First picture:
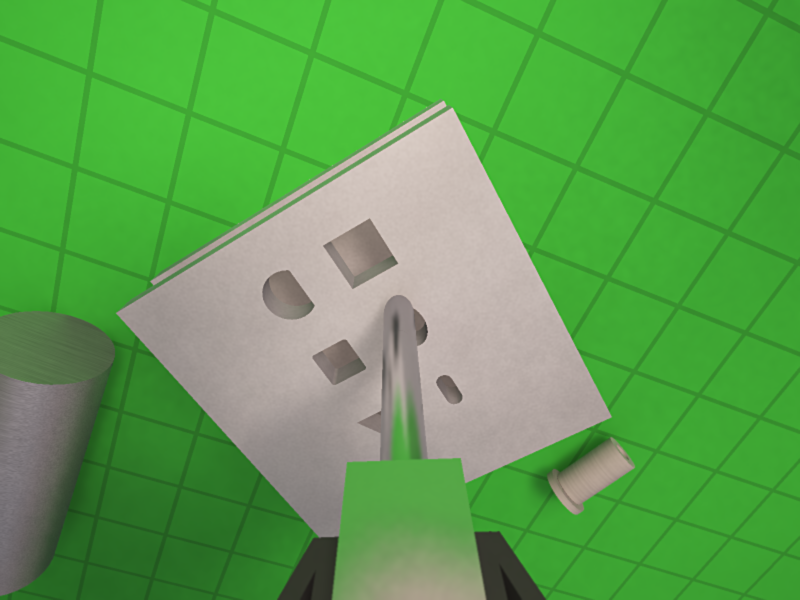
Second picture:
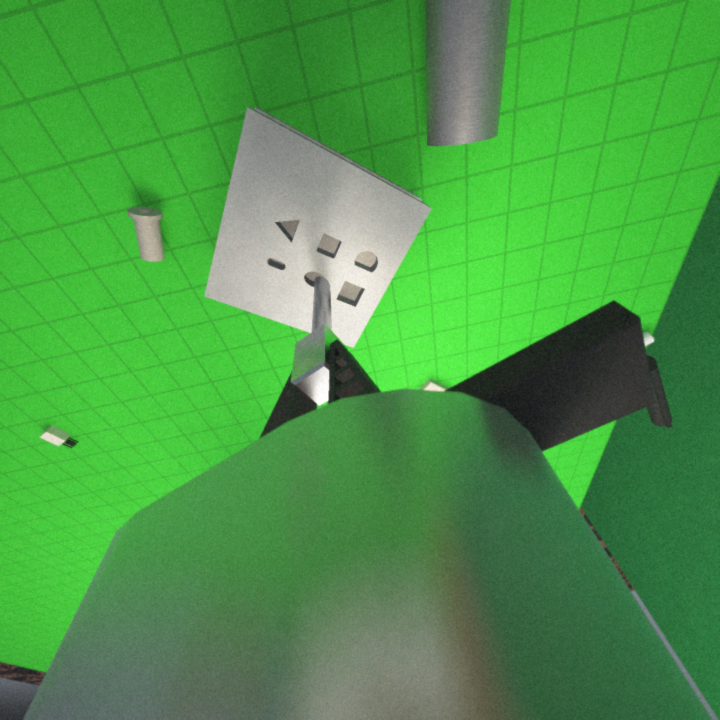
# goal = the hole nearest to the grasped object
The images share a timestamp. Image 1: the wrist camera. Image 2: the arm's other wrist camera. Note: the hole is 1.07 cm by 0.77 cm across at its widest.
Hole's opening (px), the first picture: (407, 326)
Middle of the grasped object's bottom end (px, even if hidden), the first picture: (398, 314)
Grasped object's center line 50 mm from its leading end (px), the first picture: (405, 491)
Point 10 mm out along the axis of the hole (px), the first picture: (409, 349)
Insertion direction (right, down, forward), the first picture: [-0.02, -0.41, 0.91]
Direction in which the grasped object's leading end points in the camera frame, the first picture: [-0.02, -0.41, 0.91]
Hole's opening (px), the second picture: (314, 279)
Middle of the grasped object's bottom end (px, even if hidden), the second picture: (322, 284)
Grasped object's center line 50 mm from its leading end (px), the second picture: (322, 342)
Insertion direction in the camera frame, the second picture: [-0.09, -0.61, 0.79]
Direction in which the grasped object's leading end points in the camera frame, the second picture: [-0.09, -0.61, 0.79]
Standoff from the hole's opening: 1.1 mm
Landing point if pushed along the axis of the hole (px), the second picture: (322, 283)
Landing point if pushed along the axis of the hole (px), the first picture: (398, 311)

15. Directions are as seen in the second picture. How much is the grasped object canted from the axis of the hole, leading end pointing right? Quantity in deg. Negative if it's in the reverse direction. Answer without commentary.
0

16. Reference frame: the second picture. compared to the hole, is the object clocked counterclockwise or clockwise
clockwise

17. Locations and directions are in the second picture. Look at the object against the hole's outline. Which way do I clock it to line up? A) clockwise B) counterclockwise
B

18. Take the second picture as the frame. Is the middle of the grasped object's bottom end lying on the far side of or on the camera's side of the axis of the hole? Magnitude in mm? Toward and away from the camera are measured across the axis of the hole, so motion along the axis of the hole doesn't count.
Far side, 1.4 mm

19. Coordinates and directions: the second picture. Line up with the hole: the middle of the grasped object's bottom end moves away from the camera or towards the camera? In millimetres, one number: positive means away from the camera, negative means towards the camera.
-1.4

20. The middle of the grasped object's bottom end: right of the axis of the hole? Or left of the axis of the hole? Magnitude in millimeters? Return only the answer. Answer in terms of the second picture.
Right, 3.7 mm

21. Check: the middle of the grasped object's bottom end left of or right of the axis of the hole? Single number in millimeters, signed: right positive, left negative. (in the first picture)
-1.8

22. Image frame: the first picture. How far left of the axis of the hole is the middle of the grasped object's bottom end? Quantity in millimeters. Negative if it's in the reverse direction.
1.8

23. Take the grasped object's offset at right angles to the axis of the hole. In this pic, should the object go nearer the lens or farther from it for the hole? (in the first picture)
Farther

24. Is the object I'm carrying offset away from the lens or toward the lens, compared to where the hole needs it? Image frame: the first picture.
It's offset toward the lens.
